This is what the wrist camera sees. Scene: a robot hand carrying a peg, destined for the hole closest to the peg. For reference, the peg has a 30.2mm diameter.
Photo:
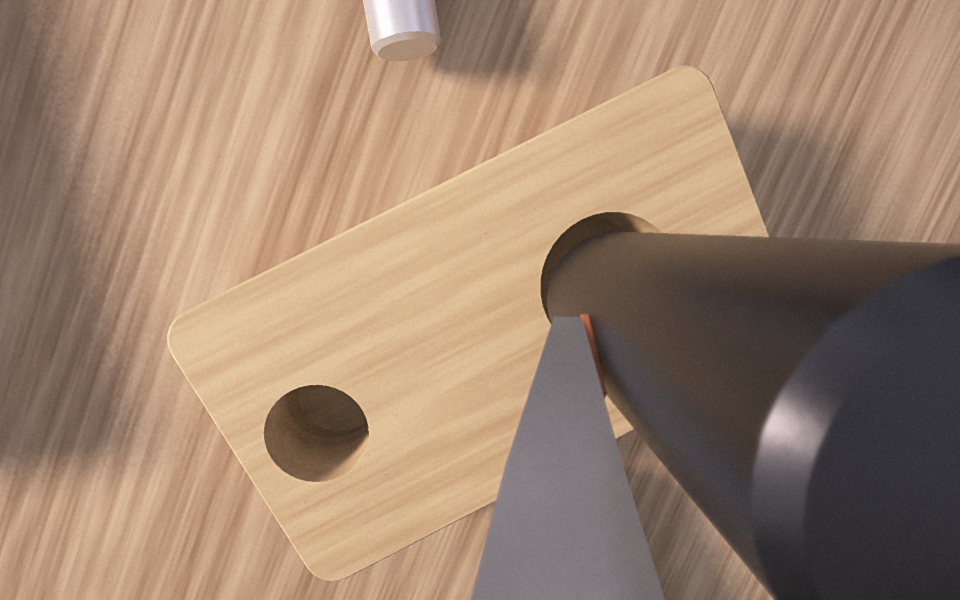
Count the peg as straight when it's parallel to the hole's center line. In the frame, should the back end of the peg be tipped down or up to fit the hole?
up
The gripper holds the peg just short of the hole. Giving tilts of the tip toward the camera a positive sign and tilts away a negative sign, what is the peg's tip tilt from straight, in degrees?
-4°
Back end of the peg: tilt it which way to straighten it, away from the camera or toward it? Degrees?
Away from the camera, 4°
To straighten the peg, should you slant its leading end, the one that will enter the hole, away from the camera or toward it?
toward
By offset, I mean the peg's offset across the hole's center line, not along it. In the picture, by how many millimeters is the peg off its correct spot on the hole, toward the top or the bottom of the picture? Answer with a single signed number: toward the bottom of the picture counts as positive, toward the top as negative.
+2.7 mm
